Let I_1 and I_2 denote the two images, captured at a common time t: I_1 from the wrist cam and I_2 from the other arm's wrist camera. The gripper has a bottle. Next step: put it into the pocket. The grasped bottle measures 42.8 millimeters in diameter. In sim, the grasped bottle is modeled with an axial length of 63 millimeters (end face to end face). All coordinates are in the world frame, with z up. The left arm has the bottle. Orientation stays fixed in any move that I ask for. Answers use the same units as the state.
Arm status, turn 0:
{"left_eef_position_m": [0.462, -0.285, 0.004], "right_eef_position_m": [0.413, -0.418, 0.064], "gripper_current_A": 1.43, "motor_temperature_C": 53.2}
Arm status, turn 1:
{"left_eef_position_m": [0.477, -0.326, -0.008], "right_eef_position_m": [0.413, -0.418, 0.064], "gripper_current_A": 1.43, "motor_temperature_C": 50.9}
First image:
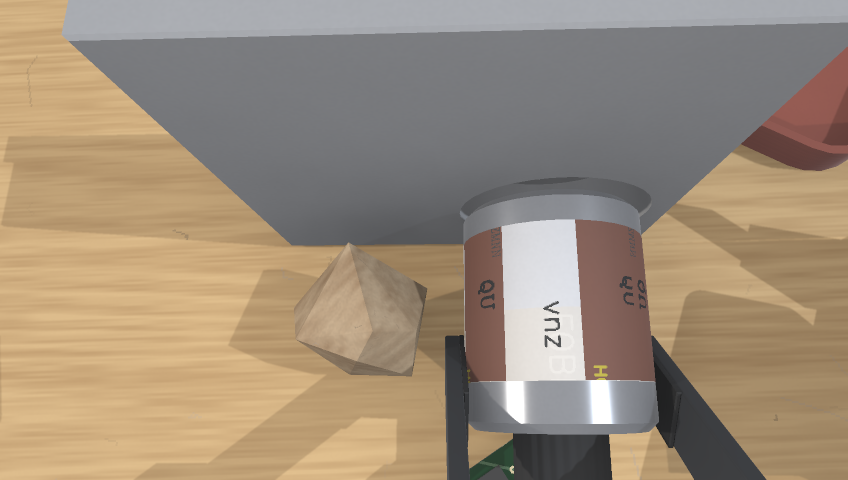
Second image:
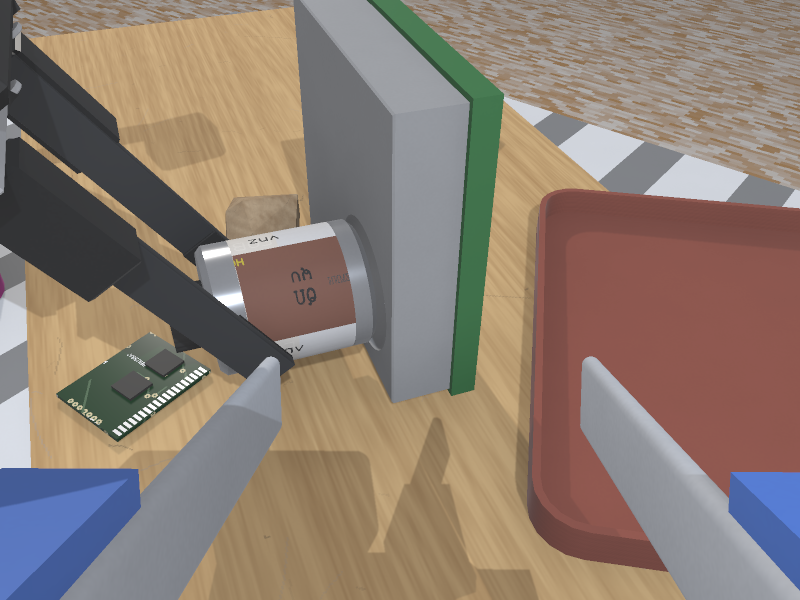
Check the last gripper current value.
1.43 A
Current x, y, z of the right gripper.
[0.413, -0.418, 0.064]
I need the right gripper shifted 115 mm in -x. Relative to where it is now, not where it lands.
[-0.115, 0.000, 0.000]
